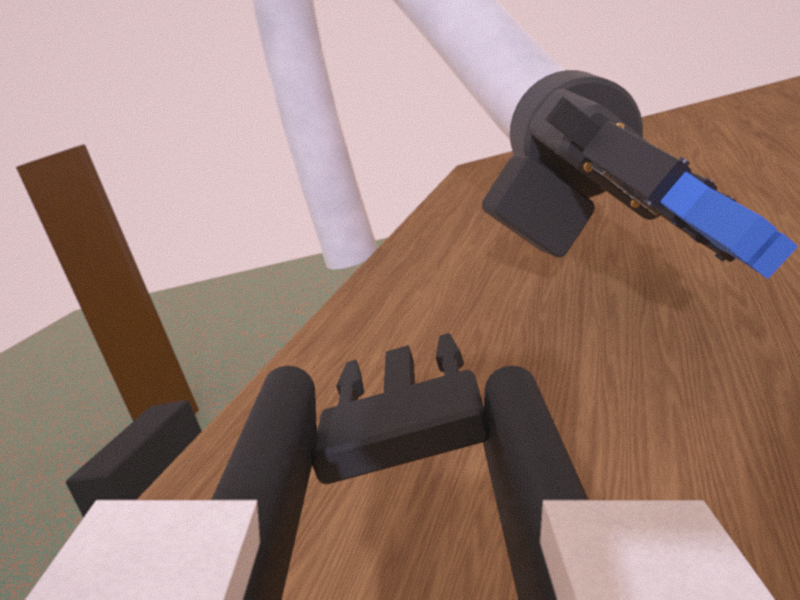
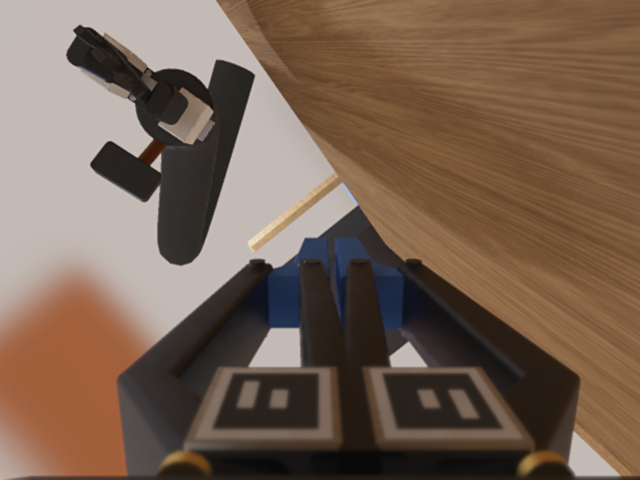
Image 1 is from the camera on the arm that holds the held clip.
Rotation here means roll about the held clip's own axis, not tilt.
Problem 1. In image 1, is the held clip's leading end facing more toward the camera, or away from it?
Away

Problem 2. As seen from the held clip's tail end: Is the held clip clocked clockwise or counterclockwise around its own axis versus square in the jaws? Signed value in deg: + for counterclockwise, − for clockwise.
16.9
